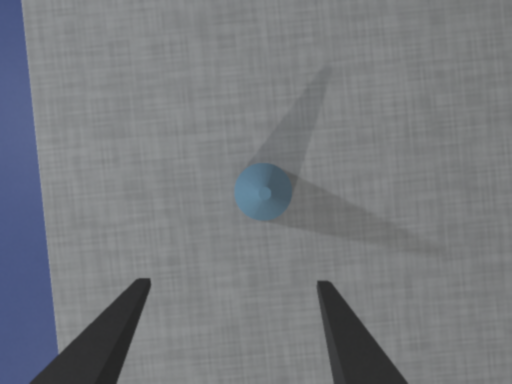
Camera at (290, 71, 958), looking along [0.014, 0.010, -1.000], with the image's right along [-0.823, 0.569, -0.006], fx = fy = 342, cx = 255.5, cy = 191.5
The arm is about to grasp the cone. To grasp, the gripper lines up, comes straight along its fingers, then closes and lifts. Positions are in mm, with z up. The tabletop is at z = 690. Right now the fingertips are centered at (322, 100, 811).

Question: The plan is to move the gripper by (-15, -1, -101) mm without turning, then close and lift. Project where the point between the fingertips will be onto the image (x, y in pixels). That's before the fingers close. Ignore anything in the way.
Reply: (259, 231)

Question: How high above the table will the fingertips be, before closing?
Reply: 20 mm

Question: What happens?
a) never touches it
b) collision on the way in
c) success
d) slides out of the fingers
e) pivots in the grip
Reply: a

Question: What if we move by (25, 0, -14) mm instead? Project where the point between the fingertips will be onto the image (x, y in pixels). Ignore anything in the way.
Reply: (192, 304)

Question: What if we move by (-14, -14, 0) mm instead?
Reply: (241, 238)

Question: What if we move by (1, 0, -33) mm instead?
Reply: (236, 266)

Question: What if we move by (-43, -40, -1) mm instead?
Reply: (262, 150)
